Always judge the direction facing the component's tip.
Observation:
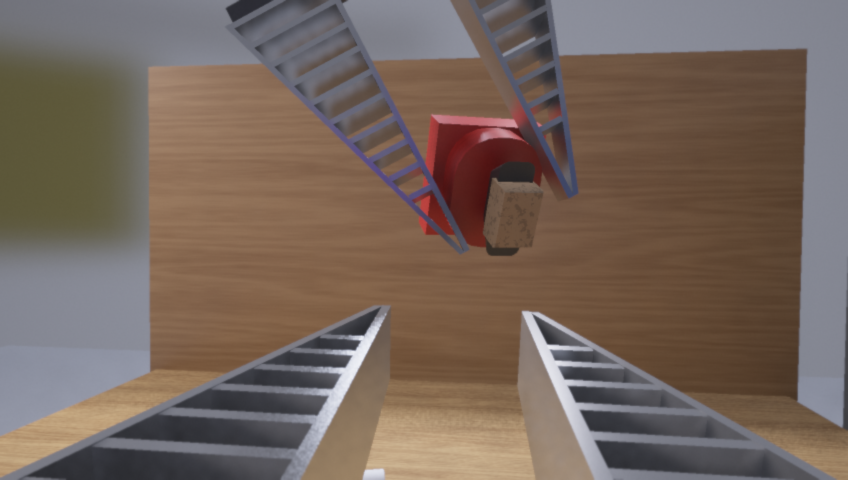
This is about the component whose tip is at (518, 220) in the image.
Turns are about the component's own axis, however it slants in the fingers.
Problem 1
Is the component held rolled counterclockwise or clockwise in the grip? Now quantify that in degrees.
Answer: 32° clockwise
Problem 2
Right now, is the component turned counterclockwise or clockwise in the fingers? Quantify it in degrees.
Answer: 32° clockwise
